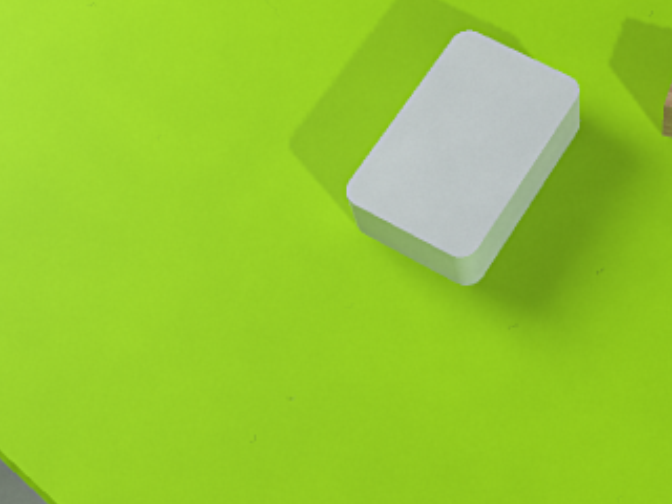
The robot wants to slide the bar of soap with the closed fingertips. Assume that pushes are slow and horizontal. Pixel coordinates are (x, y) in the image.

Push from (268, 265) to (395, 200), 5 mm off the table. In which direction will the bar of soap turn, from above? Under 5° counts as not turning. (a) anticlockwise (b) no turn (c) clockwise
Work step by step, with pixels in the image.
In the image, it goes mostly right.
The center of mass is at (467, 155). Projected to the push's height, it's at (469, 163).
The push's line passes through the center of mass.
Pushing right, through the center of mass, slides it with almost no turn.
Answer: b
